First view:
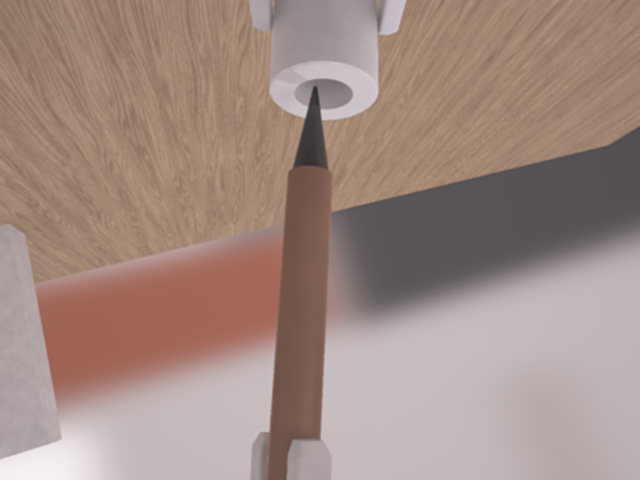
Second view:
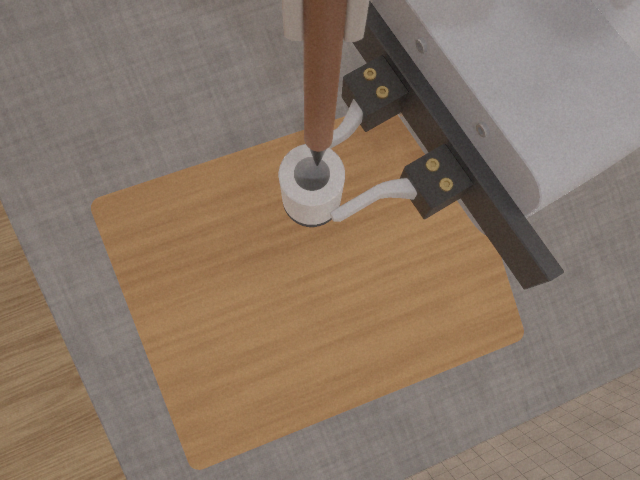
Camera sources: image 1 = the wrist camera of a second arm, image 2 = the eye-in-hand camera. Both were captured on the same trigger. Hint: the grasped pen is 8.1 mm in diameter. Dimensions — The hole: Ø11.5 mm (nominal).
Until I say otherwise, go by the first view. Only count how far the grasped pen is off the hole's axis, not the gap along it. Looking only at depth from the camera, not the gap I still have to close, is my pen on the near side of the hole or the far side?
It's on the near side.
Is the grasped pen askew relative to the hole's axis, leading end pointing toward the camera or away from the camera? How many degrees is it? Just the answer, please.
1° away
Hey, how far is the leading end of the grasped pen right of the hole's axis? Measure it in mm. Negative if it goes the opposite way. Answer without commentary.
-1.6
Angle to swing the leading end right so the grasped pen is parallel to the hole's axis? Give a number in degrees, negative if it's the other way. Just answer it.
-2
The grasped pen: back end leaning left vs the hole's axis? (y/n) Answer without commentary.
Yes
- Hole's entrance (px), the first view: (323, 94)
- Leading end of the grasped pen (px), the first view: (315, 87)
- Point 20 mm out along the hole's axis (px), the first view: (321, 191)
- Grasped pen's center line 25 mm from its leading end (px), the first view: (308, 212)
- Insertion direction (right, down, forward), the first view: [0.02, -0.97, 0.25]
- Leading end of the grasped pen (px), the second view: (317, 164)
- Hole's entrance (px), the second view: (311, 173)
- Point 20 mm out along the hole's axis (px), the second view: (312, 147)
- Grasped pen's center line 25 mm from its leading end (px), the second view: (319, 126)
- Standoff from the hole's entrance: 0.2 mm
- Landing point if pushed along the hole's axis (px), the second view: (317, 165)
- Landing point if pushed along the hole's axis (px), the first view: (315, 86)
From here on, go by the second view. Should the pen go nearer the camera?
Yes
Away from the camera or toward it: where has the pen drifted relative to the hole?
Away from it
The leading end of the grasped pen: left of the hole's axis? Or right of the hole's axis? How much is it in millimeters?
1.6 mm right
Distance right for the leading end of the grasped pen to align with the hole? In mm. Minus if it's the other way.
-1.6
